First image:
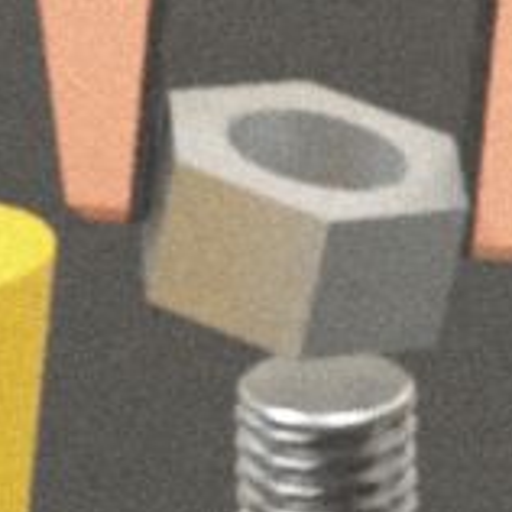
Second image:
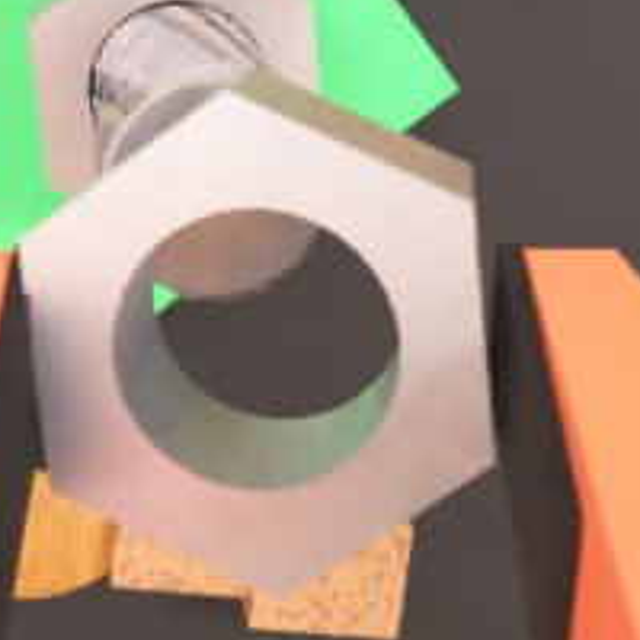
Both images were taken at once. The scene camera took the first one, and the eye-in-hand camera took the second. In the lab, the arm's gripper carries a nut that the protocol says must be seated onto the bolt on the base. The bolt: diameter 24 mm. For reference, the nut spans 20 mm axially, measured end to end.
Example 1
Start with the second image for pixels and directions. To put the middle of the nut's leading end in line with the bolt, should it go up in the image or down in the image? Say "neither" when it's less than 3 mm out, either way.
Up
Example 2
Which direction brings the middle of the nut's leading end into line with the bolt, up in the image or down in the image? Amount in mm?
Up, 8.3 mm
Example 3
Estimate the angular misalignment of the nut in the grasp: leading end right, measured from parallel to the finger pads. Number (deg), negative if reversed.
6.4
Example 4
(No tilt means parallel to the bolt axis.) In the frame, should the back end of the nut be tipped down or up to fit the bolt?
down
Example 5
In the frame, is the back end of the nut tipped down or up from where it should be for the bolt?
up
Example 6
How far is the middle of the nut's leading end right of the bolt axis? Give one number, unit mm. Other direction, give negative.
5.3
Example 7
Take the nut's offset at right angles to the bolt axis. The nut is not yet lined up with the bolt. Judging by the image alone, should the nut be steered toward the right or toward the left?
Toward the left
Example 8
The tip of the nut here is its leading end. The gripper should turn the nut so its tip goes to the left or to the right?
So the tip goes to the left.
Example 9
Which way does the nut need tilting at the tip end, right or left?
Left
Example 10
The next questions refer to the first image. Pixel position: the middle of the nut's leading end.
(286, 287)
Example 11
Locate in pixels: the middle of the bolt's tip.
(325, 382)
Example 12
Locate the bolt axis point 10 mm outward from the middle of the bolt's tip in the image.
(324, 312)
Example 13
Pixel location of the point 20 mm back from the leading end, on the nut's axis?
(317, 151)
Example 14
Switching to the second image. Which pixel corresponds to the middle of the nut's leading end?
(280, 295)
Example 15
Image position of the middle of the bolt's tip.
(216, 189)
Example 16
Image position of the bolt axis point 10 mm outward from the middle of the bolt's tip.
(224, 211)
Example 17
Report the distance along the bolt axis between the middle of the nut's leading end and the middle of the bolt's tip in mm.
10.0 mm
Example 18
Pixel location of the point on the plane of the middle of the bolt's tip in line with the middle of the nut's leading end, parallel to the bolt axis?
(269, 269)
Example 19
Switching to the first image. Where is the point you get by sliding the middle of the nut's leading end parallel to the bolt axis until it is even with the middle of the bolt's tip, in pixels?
(287, 356)
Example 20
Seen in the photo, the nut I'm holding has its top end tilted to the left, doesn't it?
No
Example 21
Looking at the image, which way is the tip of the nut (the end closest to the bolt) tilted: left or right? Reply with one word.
left
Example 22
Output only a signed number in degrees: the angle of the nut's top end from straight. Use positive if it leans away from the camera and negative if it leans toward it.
-2.6
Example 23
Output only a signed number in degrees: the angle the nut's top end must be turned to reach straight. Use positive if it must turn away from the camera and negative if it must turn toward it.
2.6
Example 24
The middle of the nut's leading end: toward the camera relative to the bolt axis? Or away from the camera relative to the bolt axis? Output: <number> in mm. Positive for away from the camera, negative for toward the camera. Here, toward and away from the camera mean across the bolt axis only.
8.5
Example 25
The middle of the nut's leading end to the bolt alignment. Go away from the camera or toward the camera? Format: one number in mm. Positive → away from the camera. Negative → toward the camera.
-8.5
